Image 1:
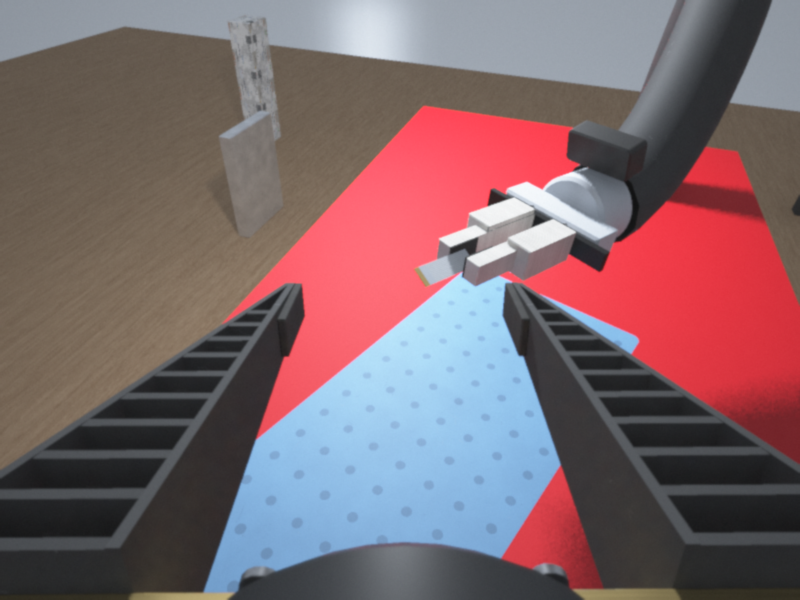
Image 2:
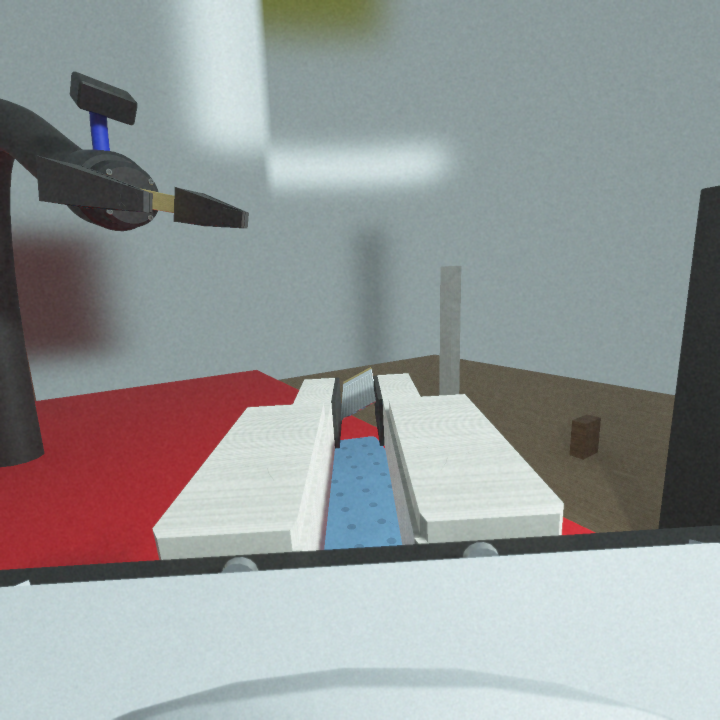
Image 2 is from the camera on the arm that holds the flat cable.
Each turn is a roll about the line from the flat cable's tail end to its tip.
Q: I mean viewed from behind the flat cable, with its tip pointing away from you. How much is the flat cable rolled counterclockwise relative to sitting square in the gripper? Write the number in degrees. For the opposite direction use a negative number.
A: 26
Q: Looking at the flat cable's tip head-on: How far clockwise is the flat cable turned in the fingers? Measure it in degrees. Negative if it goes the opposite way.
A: 26
